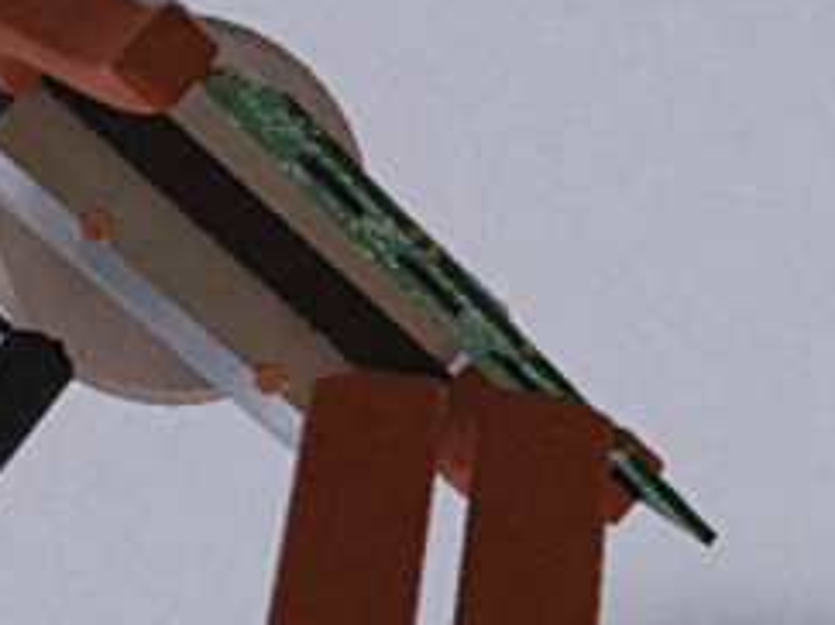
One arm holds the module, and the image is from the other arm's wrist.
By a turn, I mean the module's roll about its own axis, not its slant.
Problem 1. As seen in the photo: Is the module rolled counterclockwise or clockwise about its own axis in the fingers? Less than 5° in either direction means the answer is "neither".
neither
